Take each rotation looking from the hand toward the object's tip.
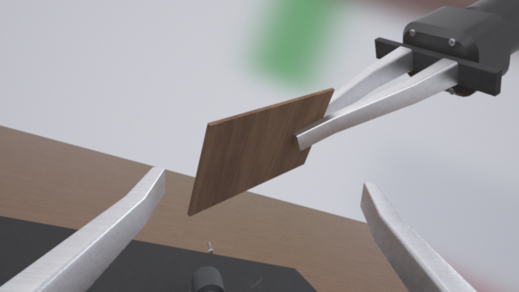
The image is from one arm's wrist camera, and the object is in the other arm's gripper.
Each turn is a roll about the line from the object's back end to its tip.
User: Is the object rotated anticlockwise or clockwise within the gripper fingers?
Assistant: Anticlockwise
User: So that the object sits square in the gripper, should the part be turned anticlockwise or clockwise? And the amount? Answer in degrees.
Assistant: Clockwise, 16°
